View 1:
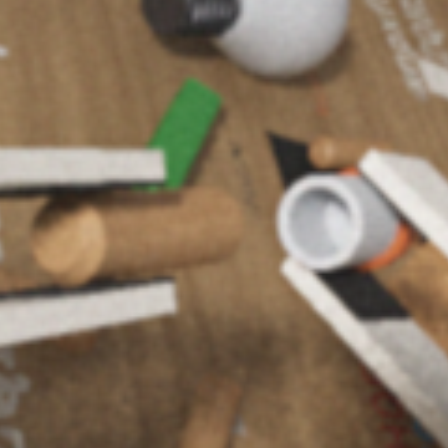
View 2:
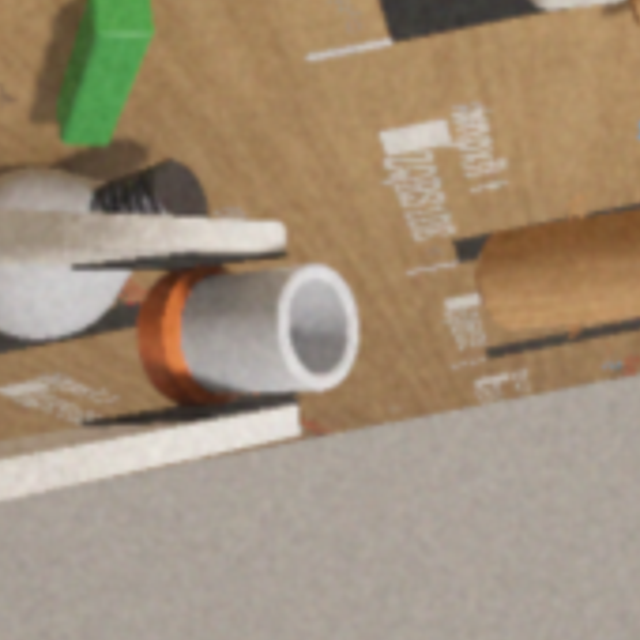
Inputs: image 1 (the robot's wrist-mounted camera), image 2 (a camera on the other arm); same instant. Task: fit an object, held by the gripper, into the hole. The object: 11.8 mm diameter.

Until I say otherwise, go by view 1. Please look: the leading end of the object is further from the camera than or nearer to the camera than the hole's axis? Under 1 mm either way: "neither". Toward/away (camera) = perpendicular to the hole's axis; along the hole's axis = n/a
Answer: Further

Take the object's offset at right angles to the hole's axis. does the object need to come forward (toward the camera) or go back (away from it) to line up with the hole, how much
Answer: forward, 6 mm

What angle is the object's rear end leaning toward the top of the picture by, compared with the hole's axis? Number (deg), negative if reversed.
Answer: -1

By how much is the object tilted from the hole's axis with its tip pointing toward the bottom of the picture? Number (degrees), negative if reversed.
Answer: -1

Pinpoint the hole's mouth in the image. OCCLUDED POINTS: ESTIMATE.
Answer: [318, 222]

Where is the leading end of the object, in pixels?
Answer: [217, 224]

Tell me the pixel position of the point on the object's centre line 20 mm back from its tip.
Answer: [140, 232]

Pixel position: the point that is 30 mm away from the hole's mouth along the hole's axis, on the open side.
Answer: [226, 231]

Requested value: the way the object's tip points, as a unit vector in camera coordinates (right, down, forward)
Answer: [0.42, -0.03, 0.91]

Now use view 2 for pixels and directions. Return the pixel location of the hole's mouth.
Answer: [321, 326]

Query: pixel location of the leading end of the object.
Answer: [491, 281]

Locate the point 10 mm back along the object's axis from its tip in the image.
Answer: [566, 272]

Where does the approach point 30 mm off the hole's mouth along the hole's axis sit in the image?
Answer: [531, 309]

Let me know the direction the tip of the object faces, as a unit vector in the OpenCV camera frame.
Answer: [-0.85, 0.11, 0.52]

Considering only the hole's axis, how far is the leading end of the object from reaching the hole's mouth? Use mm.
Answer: 22 mm

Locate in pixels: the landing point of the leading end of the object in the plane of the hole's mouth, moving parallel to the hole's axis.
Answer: [344, 295]

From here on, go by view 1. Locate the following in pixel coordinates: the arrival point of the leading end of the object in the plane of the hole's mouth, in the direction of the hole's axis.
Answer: [284, 219]
